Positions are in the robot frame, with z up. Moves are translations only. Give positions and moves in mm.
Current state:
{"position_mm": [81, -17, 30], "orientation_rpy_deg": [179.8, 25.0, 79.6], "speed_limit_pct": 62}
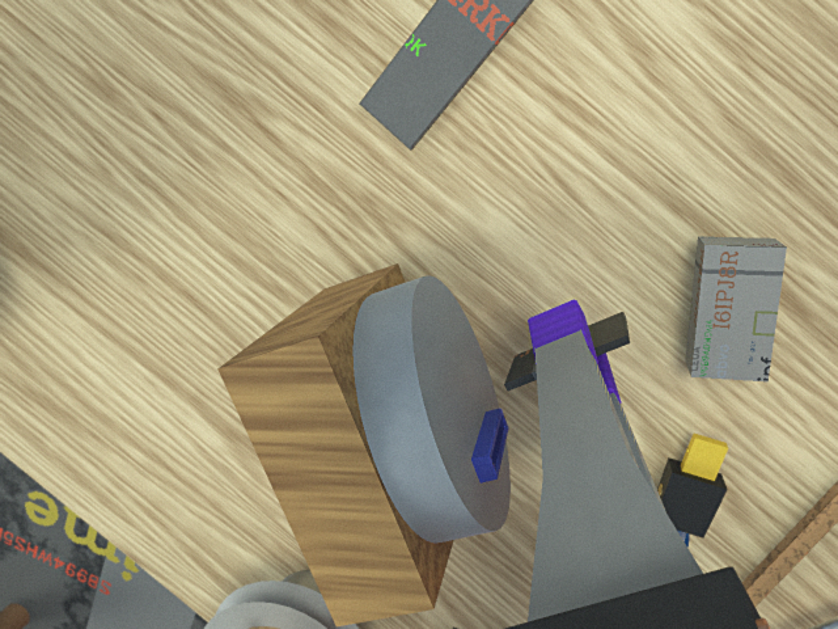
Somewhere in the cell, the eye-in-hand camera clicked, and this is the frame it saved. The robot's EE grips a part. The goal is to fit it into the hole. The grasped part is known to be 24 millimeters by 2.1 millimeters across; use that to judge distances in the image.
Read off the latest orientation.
[179.8, 25.0, 79.6]
